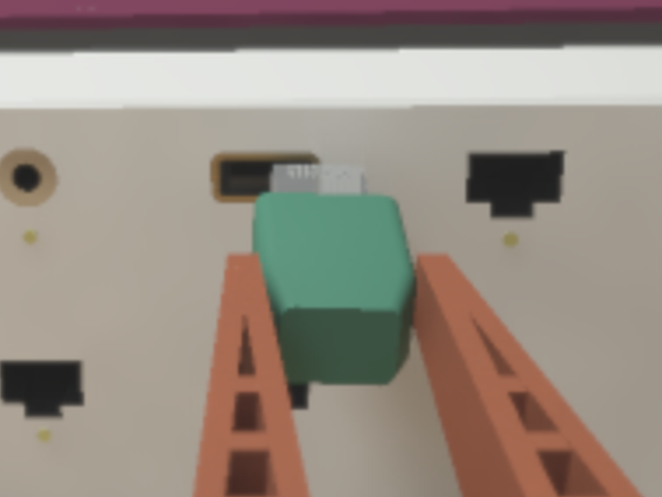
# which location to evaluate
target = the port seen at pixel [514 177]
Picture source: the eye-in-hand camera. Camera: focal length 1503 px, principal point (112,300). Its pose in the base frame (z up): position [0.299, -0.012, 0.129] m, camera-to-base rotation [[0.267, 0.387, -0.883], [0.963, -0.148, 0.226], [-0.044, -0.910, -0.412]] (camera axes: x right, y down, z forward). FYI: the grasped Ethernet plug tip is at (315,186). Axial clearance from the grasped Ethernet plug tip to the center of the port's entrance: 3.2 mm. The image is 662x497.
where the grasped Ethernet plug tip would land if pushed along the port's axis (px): (315,178)
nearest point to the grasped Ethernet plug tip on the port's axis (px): (517,186)
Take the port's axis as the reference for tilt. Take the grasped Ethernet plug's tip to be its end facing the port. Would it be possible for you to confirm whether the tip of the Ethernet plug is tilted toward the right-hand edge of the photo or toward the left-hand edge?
It is tilted toward the left-hand edge.
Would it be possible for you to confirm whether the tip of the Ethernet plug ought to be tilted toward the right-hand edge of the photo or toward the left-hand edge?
It ought to be tilted toward the right-hand edge.
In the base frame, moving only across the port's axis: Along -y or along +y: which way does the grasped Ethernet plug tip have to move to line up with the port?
+y
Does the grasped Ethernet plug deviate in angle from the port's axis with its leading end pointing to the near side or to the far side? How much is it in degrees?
6° to the near side
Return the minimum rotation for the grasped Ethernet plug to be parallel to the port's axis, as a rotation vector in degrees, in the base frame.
[-2, -5, -3]
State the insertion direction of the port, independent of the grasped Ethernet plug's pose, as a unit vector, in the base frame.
[-0.92, 0.38, 0.00]
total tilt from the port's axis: 7°
